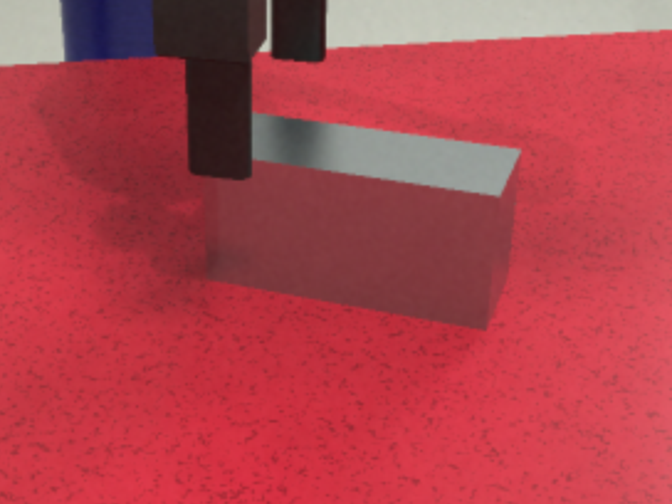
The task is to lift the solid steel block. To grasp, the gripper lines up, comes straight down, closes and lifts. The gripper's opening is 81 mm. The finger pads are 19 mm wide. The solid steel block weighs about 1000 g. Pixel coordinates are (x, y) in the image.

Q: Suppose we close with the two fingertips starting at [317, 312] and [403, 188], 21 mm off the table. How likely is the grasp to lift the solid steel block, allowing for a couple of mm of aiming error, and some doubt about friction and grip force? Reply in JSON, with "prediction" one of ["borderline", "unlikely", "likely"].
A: {"prediction": "likely"}
